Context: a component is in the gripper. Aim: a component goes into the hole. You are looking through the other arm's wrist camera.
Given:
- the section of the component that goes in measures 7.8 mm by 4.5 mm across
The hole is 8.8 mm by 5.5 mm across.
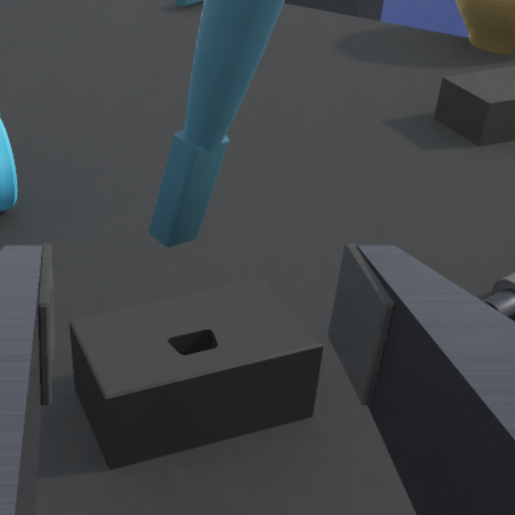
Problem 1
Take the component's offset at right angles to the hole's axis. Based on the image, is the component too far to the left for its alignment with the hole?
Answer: Yes
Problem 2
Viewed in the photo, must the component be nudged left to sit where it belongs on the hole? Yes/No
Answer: No
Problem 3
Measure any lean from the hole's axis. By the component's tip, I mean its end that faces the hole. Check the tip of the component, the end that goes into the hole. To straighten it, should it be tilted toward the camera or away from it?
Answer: Toward the camera
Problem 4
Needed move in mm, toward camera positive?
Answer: -2.8 mm
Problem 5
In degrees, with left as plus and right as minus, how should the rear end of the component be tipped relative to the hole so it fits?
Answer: +12°
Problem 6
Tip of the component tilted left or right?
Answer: Left
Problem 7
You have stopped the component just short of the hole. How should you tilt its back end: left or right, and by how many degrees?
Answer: Left, 12°
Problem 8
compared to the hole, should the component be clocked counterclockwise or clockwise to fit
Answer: clockwise
